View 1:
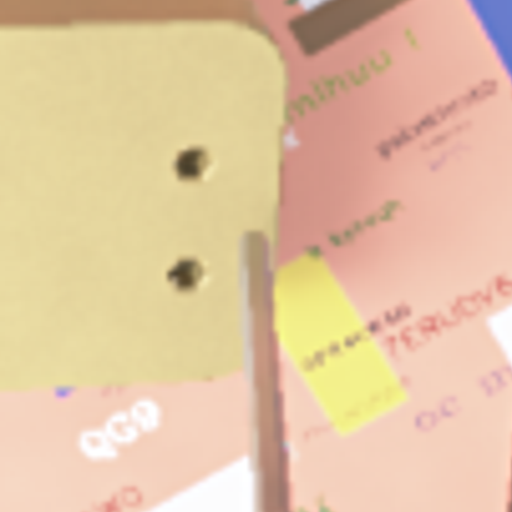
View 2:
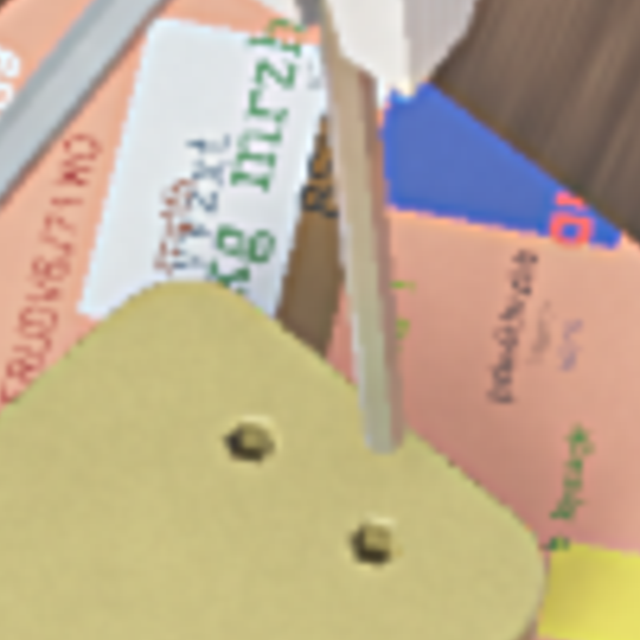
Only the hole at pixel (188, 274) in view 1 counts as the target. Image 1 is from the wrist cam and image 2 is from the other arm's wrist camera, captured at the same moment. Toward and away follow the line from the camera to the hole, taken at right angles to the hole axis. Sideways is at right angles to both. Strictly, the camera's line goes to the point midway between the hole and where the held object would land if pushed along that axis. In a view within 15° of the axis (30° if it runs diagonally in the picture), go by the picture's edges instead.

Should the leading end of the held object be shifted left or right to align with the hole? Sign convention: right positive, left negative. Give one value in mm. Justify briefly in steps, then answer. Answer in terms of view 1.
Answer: Leading end at [253, 242], hole at [188, 274]
Gap along the axis ≈ 2.1 mm
Pushed straight in, it lands at [248, 232]
Its miss has a component of 71.8 px right
Scale that way ≈ 10.76 px/mm
Offset = 71.8 / 10.76 = 6.7 mm
=> -6.7
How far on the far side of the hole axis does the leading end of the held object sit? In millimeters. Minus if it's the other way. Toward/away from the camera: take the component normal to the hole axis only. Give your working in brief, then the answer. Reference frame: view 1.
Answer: View 1: leading end at [253, 242], hole at [188, 274]
View 2: leading end at [384, 436], hole at [375, 540]
Let g be the gap along the axis, d the offset away from view 1's camera, and s the offset to the right in view 1
s ≈ 6.7 mm
In view 1 it looks -0.7 mm out along the axis: 0.5 g + 0.87 d - 0.03 s = -0.7
In view 2 it looks 7.0 mm out along the axis: 0.5 g - 0.18 d + 0.85 s = 7.0
Solving: g = 2.0 mm, d = -1.7 mm
=> -1.7
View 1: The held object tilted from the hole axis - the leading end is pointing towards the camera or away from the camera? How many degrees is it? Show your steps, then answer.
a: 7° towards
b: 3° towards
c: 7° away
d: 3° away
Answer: If it were straight, the held object would be seen about 30° from end-on
It's seen about 27° from end-on
Its back end leans 30 - 27 = 3° towards the camera, so its leading end points away from the camera
=> d
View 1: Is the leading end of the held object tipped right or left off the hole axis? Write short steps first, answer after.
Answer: Leading end at [253, 242]
30 mm back along its center line: [265, 409]
If it were straight, that would be at [328, 410]
The difference has a component of 58.7 px left
At about 12.43 px/mm, that's 58.7 / 12.43 = 4.7 mm
Its back end leans asin(4.7 / 30) = 9° that way, so its leading end points right
=> Right
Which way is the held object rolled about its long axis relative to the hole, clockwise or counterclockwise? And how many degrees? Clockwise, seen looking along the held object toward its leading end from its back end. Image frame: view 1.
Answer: Can't tell exactly from this view: somewhere between 13° clockwise and 24° counterclockwise. I'd look again from closer, or from another side.
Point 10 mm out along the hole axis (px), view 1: [208, 327]
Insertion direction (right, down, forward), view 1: [-0.15, -0.37, 0.92]
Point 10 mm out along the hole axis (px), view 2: [387, 464]
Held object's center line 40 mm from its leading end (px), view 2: [357, 149]
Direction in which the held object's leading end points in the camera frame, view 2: [0.11, 0.23, 0.97]
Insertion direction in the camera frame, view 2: [-0.01, 0.35, 0.94]
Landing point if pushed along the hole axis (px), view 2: [382, 452]
